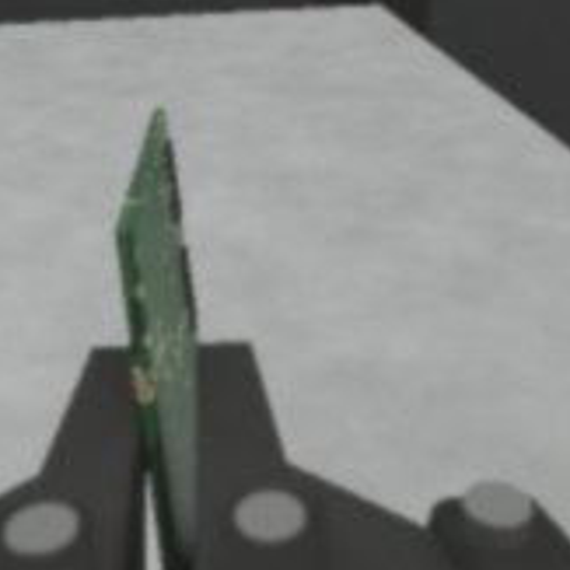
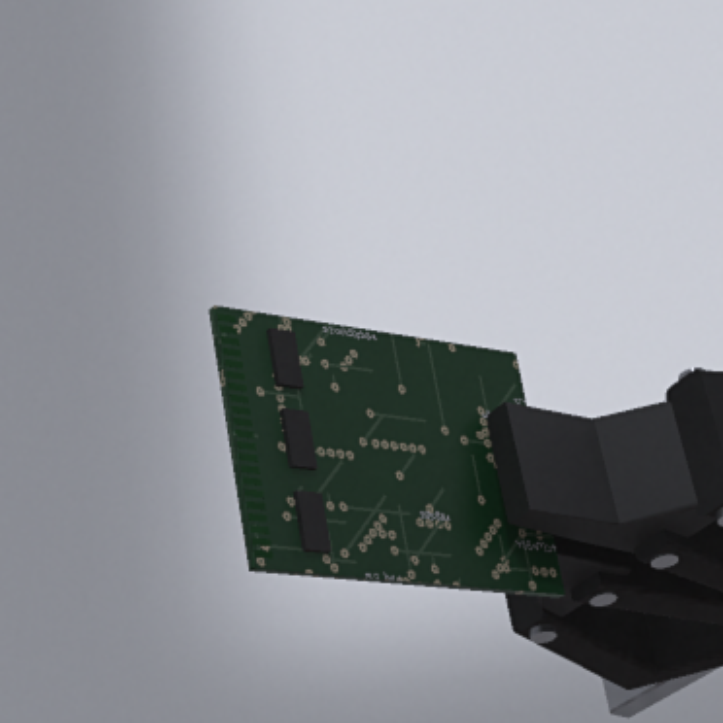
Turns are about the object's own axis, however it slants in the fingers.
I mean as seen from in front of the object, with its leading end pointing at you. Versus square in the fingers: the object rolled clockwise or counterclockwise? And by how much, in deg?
Clockwise, 9 degrees
